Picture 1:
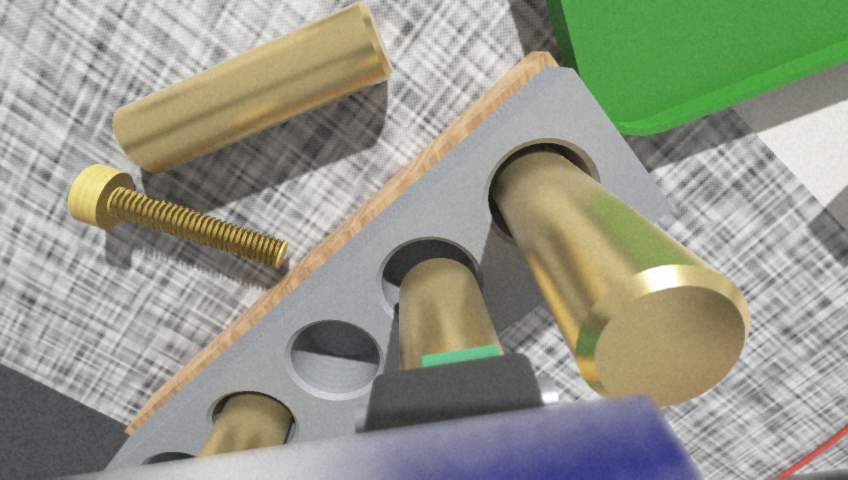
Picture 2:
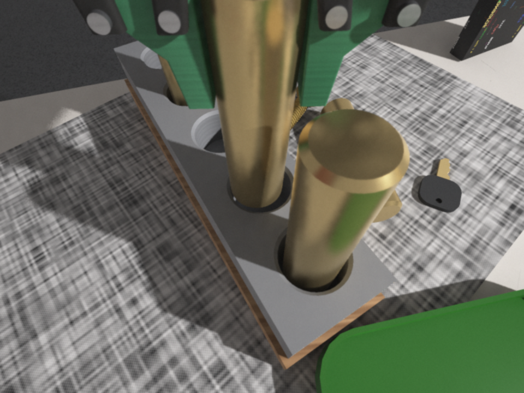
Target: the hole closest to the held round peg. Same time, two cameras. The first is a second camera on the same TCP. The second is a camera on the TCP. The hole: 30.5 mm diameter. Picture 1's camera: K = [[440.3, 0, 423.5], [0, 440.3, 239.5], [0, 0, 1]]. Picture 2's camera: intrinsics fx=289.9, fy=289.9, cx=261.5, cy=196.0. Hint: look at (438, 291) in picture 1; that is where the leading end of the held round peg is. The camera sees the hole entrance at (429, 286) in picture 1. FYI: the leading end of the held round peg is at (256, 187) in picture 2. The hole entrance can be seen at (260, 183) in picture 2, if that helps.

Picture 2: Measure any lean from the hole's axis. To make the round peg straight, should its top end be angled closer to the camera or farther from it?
It should be angled farther from the camera.
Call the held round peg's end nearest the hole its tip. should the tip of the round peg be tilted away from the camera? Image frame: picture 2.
no
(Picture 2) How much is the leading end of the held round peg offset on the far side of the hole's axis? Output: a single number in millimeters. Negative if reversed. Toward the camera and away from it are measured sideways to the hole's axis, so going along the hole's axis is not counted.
-2.2
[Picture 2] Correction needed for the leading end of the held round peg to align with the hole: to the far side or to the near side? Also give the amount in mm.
2.2 mm to the far side
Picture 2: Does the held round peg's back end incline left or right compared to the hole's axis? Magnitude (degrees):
1.6° right
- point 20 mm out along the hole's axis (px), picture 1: (431, 322)
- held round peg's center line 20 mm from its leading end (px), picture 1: (444, 326)
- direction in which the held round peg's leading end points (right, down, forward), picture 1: [-0.06, -0.35, 0.93]
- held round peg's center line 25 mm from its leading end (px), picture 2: (256, 156)
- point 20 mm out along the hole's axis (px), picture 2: (259, 158)
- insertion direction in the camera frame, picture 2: [0.02, 0.53, 0.85]
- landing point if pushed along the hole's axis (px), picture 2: (256, 188)
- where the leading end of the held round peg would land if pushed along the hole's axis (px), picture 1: (438, 290)
